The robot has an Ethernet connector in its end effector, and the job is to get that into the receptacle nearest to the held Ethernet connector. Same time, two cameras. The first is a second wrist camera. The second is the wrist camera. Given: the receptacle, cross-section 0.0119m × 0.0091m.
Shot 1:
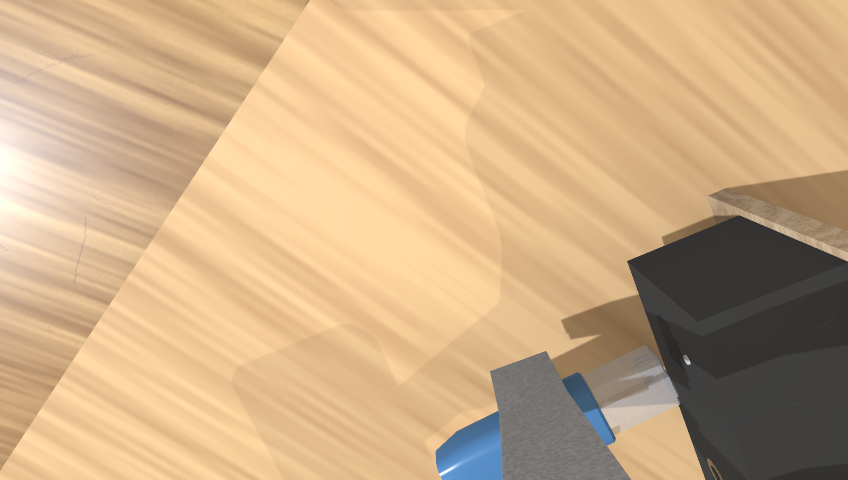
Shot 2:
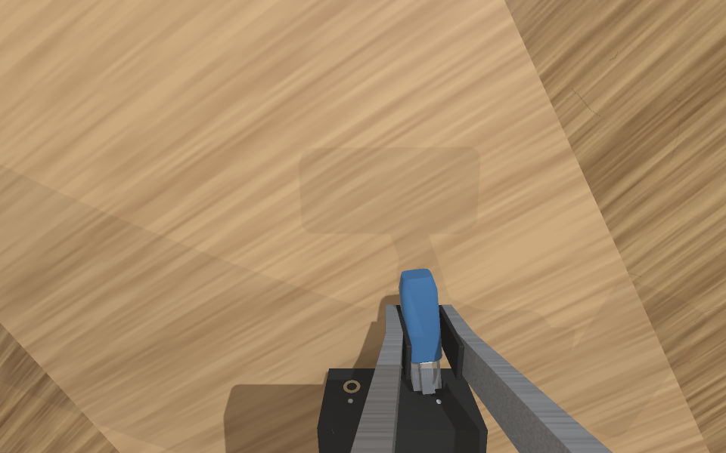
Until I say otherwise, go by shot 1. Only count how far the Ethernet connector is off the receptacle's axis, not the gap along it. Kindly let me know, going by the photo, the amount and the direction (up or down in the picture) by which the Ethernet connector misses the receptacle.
Down, 5.6 mm
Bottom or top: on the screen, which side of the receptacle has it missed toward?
bottom
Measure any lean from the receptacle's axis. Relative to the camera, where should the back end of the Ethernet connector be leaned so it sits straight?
Toward the camera
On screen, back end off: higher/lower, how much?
Lower, 4°
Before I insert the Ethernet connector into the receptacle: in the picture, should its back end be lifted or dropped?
Lifted
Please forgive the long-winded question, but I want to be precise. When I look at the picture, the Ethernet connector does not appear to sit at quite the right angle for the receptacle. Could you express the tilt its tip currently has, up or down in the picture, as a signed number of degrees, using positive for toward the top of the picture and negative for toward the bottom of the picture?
+4°
